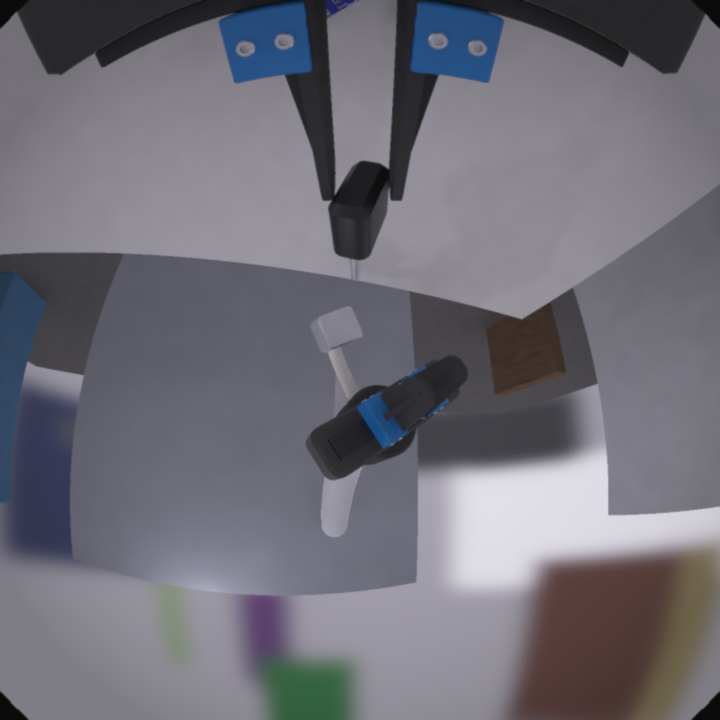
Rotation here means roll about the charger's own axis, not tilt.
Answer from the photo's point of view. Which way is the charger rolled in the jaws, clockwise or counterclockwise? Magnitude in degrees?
17.2 degrees clockwise

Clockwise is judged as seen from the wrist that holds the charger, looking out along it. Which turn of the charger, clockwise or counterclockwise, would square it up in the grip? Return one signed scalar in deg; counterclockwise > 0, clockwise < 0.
17.2
